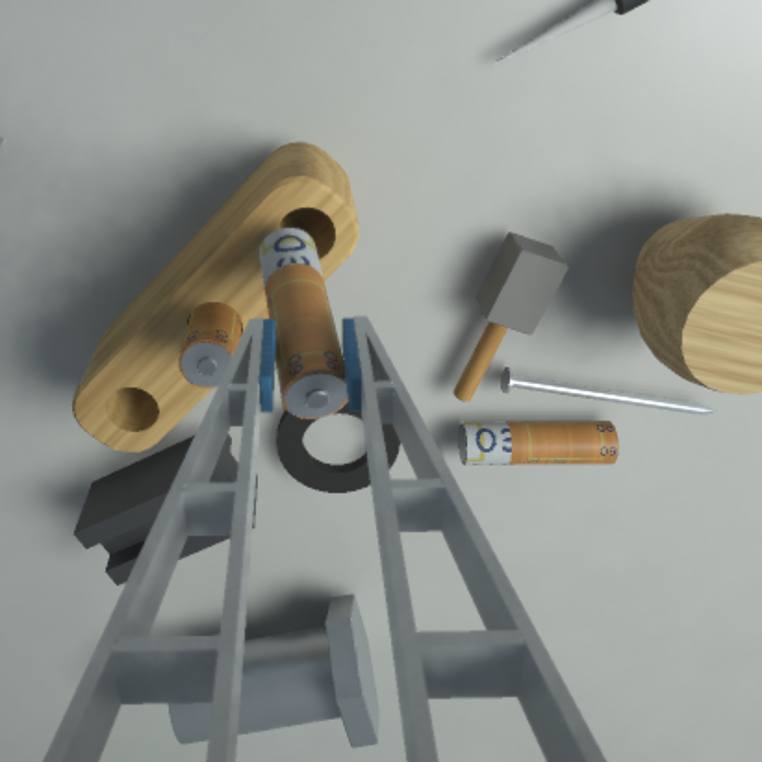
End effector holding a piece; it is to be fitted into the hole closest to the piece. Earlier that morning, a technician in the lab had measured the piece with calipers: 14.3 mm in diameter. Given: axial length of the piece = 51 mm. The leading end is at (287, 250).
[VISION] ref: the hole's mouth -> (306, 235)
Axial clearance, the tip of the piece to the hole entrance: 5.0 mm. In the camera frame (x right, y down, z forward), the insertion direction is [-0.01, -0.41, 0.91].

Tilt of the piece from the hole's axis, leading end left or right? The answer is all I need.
left

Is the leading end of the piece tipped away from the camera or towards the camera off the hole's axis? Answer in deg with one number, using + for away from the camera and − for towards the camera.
-14

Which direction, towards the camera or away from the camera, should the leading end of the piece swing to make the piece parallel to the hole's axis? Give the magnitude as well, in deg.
away, 14 degrees

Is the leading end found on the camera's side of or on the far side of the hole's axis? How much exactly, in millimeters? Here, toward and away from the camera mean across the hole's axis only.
far side, 2.2 mm

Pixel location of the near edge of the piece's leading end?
(287, 227)

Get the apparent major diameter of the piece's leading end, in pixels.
56 px

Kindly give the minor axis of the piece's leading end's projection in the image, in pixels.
45 px

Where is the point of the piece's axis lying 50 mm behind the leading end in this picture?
(316, 396)

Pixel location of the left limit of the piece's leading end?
(259, 252)

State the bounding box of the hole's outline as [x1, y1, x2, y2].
[277, 207, 335, 261]

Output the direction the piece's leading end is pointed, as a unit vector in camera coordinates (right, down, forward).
[-0.13, -0.61, 0.78]

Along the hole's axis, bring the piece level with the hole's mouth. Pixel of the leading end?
(287, 243)
